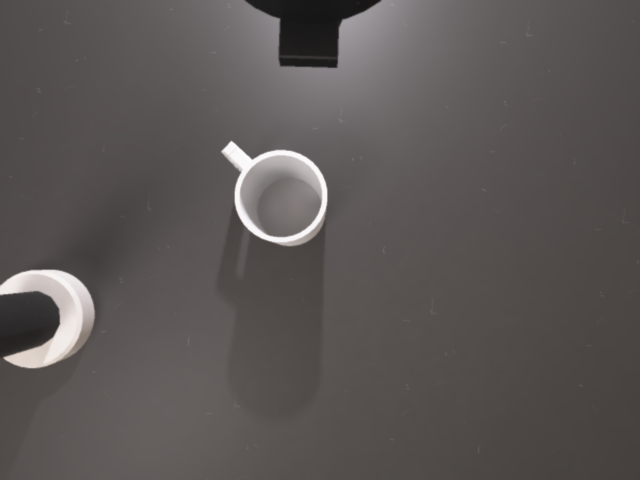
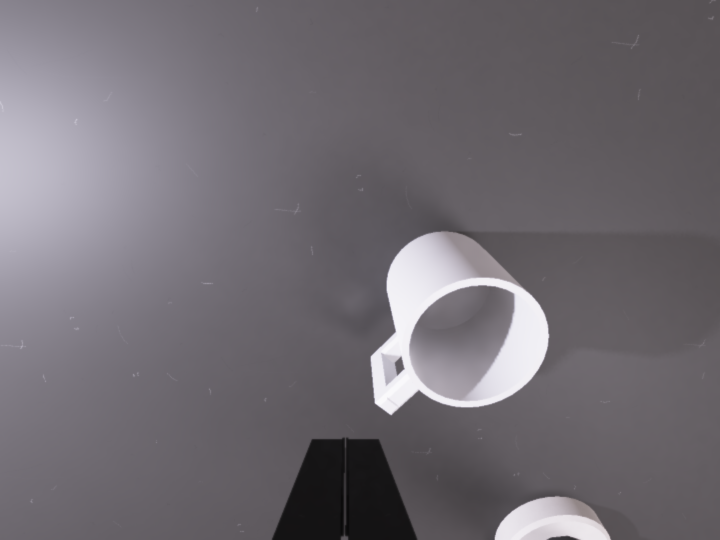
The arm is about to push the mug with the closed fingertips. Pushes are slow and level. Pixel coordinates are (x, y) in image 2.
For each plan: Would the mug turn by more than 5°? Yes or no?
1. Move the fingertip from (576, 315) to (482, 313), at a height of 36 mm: No
